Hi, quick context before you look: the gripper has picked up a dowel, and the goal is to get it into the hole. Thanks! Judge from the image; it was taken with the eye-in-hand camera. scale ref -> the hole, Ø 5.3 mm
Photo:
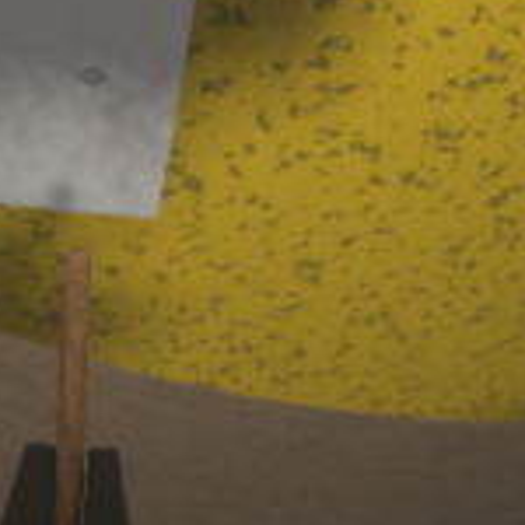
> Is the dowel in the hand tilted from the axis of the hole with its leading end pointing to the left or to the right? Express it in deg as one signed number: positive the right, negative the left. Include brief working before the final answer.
Leading end at (78, 249)
30 mm back along its center line: (71, 410)
If it were straight, that would be at (65, 402)
The difference has a component of 6.5 px to the right
At about 6.76 px/mm, that's 6.5 / 6.76 = 1.0 mm
Its rear end leans asin(1.0 / 30) = 2° that way, so its leading end points to the left
Final answer: -2

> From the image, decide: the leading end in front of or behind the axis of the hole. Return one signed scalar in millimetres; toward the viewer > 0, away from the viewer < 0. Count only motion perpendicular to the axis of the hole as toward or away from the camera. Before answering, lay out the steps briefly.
Leading end at (78, 249), hole at (93, 77)
Gap along the axis ≈ 40.2 mm
Pushed straight in, it lands at (92, 92)
Its miss has a component of 14.5 px away from the viewer
Scale that way ≈ 3.37 px/mm
Offset = 14.5 / 3.37 = 4.3 mm
Final answer: -4.3

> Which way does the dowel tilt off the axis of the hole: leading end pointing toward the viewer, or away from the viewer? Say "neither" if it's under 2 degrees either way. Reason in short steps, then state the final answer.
If it were straight, the dowel would be seen about 56° from end-on
It's seen about 64° from end-on
Its rear end leans 64 - 56 = 8° away from the viewer, so its leading end points toward the viewer
Final answer: Toward

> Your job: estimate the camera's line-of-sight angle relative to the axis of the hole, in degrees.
44 degrees

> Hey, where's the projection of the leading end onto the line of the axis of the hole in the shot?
(79, 236)

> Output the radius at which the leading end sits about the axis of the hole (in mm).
4.3 mm
